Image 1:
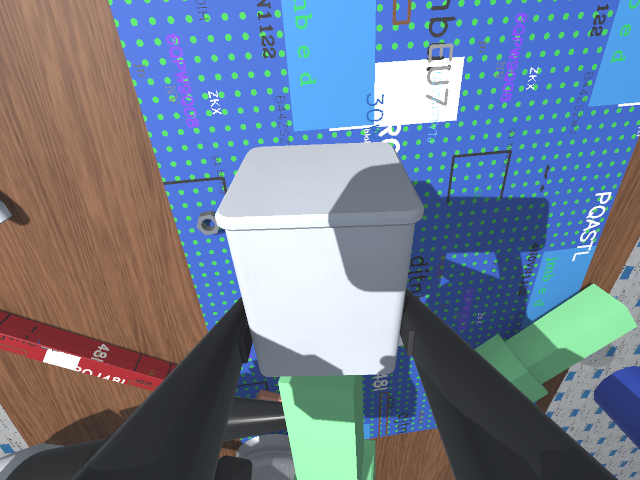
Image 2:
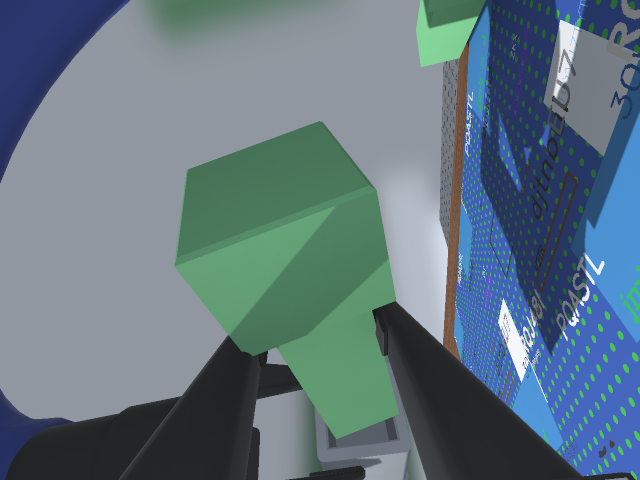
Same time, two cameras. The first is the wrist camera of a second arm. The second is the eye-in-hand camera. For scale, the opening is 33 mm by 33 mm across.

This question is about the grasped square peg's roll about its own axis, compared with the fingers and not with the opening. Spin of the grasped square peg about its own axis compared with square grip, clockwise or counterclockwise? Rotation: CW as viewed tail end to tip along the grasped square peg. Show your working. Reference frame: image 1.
Across its tip, its midline runs from [288, 354] to [357, 361]
Square in the fingers, that would run from [287, 358] to [357, 356]
So it's rolled about 11° counterclockwise
Answer: counterclockwise

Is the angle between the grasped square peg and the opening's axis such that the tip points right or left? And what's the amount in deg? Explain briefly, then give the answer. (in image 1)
Tip at [322, 357]
50 mm back along its center line: [330, 432]
If it were straight, that would be at [326, 419]
The difference has a component of 2.7 px right
At about 2.03 px/mm, that's 2.7 / 2.03 = 1.3 mm
Its tail end leans asin(1.3 / 50) = 1° that way, so its tip points left
Answer: 1 degree left

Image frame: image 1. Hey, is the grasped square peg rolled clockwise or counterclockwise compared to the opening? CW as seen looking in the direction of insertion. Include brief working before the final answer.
Across its tip, its midline runs from [288, 354] to [357, 361]
Matched to the opening, that would run from [287, 359] to [357, 355]
So it's rolled about 11° counterclockwise
Answer: counterclockwise

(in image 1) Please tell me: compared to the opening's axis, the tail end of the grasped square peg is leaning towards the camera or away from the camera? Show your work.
Tip at [322, 357]
50 mm back along its center line: [330, 432]
If it were straight, that would be at [326, 419]
The difference has a component of 13.6 px towards the camera
At about 2.07 px/mm, that's 13.6 / 2.07 = 6.6 mm
Its tail end leans asin(6.6 / 50) = 8° that way, so its tip points away from the camera
Answer: towards

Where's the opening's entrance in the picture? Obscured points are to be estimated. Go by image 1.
[326, 323]

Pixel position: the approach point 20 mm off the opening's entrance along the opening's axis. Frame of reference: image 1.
[328, 356]

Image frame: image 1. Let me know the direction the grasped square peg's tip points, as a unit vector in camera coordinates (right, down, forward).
[-0.07, -0.88, -0.47]

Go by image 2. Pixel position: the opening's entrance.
[357, 407]

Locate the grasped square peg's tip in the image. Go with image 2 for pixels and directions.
[356, 394]

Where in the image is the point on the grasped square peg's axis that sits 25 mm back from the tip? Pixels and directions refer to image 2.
[345, 369]

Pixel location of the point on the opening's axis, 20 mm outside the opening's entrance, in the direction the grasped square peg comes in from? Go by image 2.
[355, 390]

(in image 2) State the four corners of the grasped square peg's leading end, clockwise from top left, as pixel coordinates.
[319, 378], [374, 356], [399, 414], [336, 439]

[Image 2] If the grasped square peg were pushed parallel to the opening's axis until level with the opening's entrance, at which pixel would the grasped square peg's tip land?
[358, 412]

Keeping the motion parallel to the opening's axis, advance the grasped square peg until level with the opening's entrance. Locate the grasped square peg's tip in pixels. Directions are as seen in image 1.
[320, 323]
